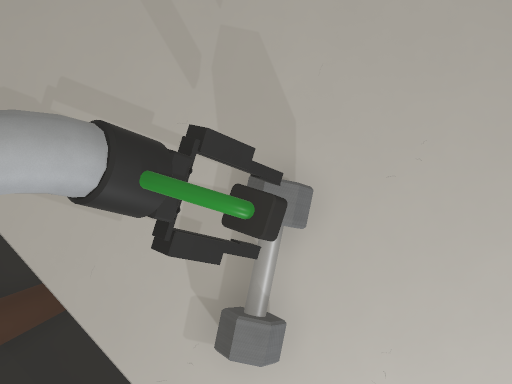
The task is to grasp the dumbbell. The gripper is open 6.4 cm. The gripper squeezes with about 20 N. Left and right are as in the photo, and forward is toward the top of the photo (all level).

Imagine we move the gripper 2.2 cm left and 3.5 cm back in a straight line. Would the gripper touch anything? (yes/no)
no
